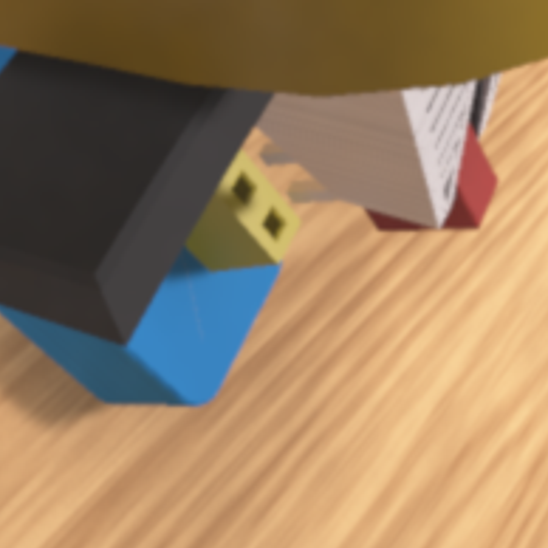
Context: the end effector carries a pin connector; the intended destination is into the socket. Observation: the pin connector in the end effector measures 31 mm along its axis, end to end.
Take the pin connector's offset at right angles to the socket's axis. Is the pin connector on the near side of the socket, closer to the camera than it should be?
Yes
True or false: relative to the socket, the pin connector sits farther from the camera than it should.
False
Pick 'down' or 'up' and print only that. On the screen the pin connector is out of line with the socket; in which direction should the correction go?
down
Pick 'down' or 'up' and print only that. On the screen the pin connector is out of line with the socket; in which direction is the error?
up
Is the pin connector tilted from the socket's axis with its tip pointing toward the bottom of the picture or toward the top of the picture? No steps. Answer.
Up
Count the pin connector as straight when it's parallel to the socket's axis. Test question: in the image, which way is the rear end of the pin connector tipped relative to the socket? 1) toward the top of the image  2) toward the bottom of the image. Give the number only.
2
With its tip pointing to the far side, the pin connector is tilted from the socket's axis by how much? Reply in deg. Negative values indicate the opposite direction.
-3.3
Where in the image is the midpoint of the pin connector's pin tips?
x=265, y=154
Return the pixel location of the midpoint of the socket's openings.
x=244, y=188
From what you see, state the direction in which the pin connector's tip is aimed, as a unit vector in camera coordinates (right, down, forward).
[-0.85, -0.08, 0.53]
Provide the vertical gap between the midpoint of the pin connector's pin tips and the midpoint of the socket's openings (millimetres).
6.6
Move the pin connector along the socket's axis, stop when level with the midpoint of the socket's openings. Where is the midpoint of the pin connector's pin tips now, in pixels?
x=233, y=161
